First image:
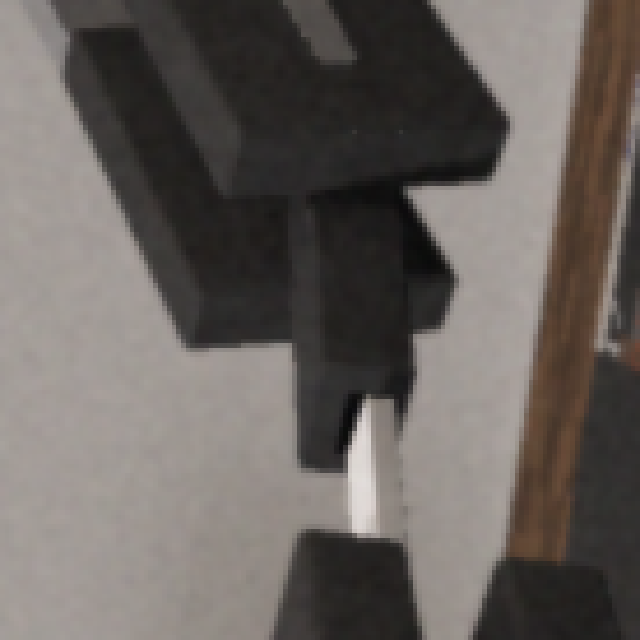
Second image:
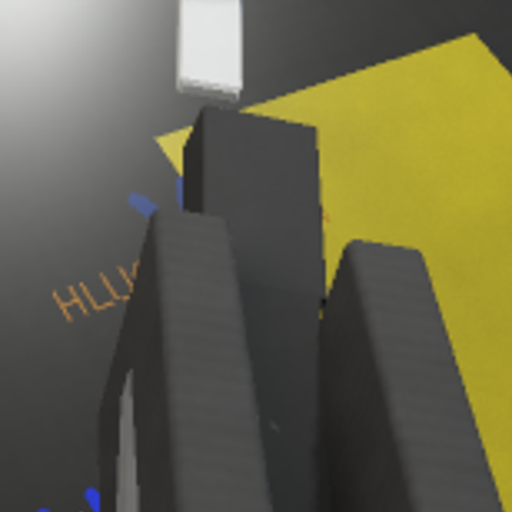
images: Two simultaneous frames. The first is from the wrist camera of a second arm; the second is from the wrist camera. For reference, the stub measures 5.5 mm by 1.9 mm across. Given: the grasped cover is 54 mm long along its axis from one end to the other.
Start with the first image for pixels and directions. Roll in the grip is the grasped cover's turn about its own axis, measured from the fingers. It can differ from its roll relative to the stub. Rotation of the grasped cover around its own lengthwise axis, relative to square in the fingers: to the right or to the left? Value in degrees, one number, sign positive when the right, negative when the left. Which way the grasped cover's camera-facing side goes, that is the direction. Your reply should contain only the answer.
-3
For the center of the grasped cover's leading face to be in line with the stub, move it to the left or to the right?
Right
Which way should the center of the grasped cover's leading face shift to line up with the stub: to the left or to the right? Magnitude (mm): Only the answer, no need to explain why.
Right, 1 mm
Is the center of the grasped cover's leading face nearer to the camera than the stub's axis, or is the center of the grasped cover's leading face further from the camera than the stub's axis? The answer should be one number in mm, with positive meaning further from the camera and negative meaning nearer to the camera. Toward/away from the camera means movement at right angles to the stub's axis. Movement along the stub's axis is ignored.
3
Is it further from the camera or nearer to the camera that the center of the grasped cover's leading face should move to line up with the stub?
Nearer
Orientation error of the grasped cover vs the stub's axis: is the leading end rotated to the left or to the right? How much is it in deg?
0 degrees
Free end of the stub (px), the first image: x=370, y=426
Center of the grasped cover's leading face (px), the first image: x=356, y=423
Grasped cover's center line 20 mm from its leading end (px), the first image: x=342, y=242
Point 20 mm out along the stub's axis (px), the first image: x=355, y=237
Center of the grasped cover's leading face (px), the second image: x=249, y=136
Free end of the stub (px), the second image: x=208, y=92
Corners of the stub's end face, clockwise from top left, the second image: x=180, y=80, x=242, y=90, x=236, y=104, x=175, y=94
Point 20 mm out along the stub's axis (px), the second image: x=208, y=280
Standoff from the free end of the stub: 4 mm
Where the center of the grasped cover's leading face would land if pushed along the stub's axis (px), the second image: x=248, y=100
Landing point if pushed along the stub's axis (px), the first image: x=359, y=465
